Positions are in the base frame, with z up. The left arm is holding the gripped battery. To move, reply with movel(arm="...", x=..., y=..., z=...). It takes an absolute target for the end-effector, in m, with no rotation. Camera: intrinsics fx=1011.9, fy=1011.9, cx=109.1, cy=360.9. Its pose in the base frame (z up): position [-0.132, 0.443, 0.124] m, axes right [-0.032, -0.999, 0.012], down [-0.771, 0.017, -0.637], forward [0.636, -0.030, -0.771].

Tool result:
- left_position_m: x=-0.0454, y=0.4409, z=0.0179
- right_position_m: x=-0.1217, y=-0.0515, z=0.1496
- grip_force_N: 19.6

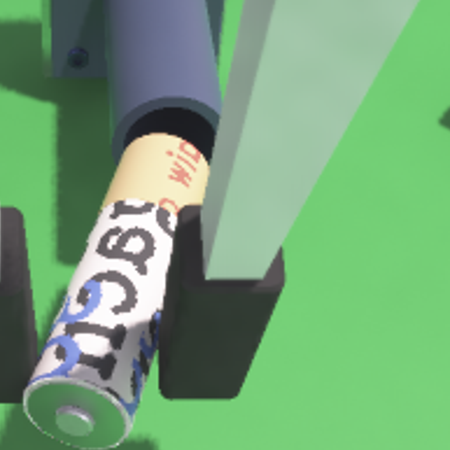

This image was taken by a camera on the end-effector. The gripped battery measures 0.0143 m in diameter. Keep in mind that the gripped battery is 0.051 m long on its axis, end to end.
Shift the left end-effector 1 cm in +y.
movel(arm="left", x=-0.0454, y=0.4509, z=0.0179)
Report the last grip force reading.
19.6 N
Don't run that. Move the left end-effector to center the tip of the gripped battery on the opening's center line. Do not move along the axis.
movel(arm="left", x=-0.0454, y=0.4396, z=0.0165)
